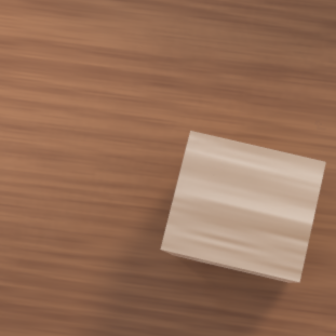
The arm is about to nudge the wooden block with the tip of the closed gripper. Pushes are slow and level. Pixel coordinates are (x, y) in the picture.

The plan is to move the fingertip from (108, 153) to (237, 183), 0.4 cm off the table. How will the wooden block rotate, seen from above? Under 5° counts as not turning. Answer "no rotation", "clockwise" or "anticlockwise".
clockwise
